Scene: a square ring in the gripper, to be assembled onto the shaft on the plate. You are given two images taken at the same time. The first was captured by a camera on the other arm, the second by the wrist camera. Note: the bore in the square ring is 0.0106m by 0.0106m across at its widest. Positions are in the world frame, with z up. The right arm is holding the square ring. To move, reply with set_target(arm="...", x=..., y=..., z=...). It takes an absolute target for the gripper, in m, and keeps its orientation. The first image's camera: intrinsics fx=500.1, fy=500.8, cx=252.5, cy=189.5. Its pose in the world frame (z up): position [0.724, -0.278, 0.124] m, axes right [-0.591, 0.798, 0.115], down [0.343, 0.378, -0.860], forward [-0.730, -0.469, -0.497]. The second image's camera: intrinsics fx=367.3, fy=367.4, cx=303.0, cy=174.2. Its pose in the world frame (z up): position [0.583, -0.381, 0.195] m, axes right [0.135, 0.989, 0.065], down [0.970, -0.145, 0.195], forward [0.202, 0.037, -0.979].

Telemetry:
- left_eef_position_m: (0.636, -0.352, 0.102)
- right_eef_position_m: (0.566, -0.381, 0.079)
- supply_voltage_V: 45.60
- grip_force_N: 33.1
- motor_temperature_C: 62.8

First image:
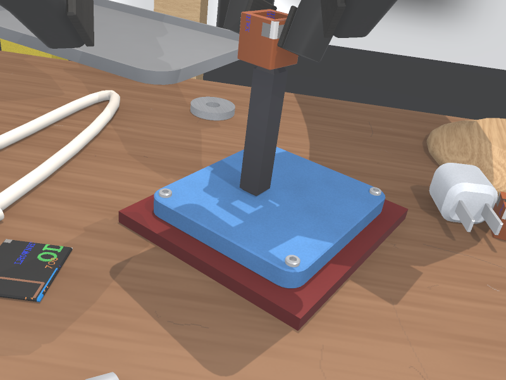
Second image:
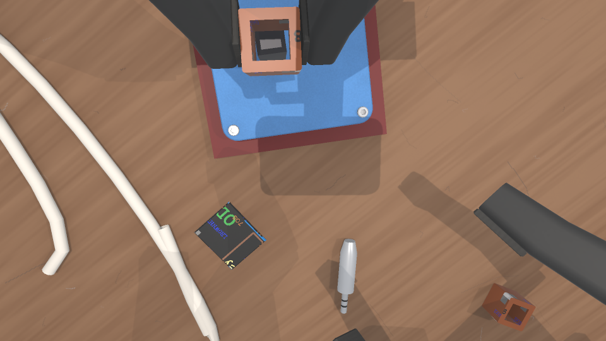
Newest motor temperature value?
62.8 C
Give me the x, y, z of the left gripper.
(0.636, -0.352, 0.102)
